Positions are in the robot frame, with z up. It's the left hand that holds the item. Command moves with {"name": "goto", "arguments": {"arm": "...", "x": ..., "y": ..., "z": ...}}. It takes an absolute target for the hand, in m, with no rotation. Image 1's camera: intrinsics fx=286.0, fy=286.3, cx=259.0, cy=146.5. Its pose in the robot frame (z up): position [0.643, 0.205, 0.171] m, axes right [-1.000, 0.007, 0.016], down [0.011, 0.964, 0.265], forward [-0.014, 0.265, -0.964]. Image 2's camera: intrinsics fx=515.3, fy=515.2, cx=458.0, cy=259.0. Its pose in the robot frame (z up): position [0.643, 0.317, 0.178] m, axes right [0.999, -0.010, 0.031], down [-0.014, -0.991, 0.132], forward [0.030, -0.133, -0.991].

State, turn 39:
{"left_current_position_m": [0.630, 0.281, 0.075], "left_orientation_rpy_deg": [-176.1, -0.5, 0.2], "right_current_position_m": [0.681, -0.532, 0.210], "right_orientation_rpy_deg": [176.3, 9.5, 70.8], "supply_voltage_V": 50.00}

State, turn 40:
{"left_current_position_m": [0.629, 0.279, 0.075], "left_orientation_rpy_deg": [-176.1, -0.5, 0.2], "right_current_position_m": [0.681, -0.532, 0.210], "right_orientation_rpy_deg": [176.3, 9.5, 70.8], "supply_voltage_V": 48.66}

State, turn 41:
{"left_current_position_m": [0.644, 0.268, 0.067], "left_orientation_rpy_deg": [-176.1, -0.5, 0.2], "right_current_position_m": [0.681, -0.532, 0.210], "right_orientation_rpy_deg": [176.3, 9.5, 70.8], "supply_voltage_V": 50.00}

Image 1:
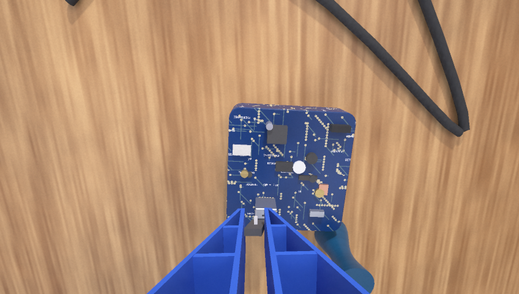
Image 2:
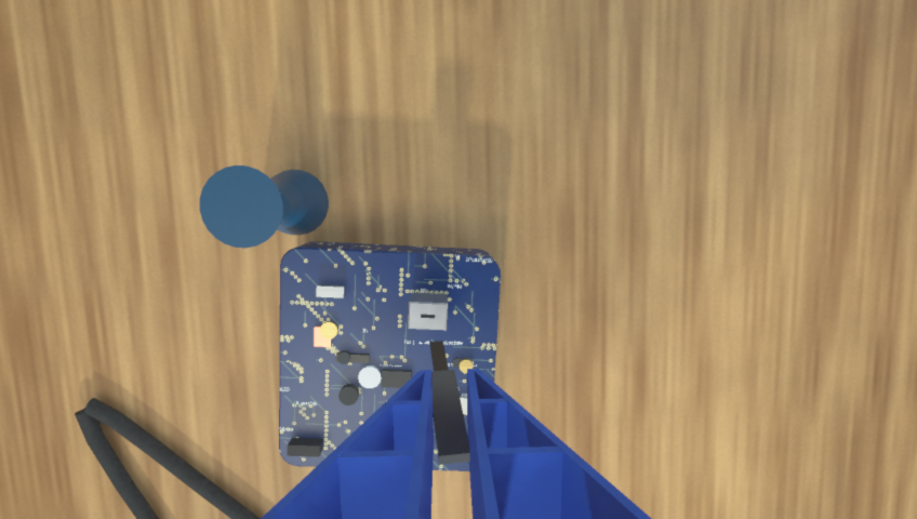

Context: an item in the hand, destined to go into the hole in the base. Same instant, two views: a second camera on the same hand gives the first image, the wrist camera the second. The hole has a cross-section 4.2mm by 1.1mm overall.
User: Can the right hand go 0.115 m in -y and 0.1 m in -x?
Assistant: {"name": "goto", "arguments": {"arm": "right", "x": 0.581, "y": -0.647, "z": 0.210}}

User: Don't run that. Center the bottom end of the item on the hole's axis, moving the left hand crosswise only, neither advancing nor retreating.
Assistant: {"name": "goto", "arguments": {"arm": "left", "x": 0.641, "y": 0.272, "z": 0.067}}
